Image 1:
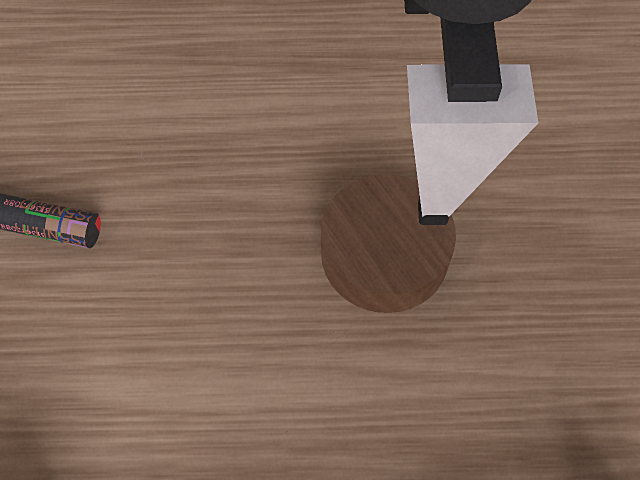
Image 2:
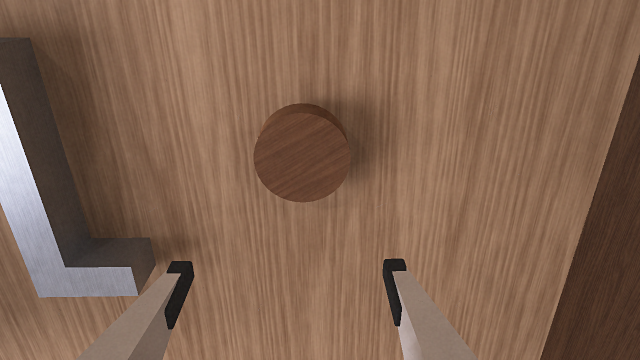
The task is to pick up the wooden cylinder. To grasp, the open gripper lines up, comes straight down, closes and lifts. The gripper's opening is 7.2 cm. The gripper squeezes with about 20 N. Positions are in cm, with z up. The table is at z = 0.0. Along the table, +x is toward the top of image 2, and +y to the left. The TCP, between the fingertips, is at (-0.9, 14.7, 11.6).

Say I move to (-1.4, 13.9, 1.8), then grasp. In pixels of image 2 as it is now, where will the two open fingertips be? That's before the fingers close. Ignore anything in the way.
(250, 172) and (368, 171)

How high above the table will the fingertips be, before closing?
1.8 cm

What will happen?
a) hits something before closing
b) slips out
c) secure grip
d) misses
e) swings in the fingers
c

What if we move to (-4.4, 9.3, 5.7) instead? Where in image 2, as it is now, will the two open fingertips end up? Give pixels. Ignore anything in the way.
(328, 250) and (458, 249)

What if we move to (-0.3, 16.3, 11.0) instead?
(154, 247) and (340, 245)
